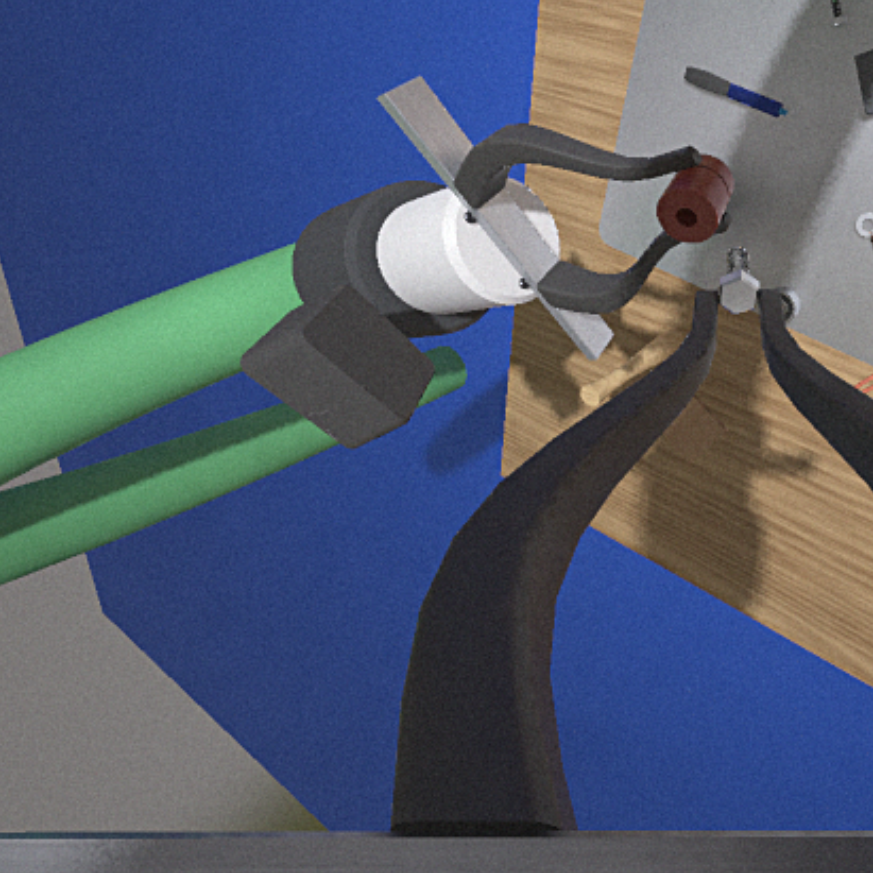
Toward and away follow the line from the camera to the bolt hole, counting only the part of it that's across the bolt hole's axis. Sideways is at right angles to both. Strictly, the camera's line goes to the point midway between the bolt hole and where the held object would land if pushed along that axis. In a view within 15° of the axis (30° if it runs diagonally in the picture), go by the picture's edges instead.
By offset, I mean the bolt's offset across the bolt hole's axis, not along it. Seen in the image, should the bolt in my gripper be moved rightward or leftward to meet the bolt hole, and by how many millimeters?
Leftward, 18.0 mm
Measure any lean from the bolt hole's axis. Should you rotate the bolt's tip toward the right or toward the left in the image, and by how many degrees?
Toward the right, 7°
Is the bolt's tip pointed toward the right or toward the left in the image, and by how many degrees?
Toward the left, 7°
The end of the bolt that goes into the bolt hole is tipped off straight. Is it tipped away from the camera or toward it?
away
